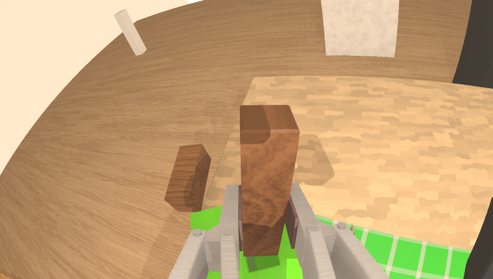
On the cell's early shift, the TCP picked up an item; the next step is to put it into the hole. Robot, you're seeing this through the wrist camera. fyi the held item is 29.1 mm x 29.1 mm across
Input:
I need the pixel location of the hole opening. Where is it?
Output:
x=260, y=254
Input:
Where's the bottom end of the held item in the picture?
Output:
x=259, y=242
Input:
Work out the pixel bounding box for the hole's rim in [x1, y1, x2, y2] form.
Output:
[243, 236, 279, 272]
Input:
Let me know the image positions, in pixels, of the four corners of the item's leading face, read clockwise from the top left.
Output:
x=244, y=230, x=273, y=229, x=276, y=254, x=244, y=256
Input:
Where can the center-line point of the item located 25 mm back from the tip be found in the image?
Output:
x=260, y=227
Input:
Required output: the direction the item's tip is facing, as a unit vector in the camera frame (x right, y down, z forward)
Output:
[0.00, 0.83, 0.56]
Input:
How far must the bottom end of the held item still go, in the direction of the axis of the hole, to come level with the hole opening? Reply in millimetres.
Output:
Can't tell exactly from this far: roughly 13 to 37 mm. A closer look would help.
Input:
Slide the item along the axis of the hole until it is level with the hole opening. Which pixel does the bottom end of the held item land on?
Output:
x=264, y=248
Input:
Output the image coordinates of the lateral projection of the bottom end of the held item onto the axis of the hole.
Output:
x=255, y=248
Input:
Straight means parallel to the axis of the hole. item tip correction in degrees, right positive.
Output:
14
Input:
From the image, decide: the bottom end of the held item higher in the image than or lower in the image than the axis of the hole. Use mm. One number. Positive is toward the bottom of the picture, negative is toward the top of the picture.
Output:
-5.3
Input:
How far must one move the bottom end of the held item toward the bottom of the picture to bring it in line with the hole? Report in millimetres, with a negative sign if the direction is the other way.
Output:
+5.3
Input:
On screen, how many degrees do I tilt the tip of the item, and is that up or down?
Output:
15°, up
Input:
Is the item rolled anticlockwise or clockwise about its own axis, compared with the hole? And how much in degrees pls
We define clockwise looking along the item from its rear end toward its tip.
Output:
7° clockwise
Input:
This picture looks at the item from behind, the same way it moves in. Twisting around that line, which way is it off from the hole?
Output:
Clockwise.
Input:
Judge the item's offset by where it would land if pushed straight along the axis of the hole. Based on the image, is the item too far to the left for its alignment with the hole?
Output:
No
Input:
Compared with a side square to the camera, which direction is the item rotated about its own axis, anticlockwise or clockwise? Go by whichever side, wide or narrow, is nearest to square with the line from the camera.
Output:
Anticlockwise
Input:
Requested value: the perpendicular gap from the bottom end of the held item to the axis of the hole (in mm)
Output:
6.4
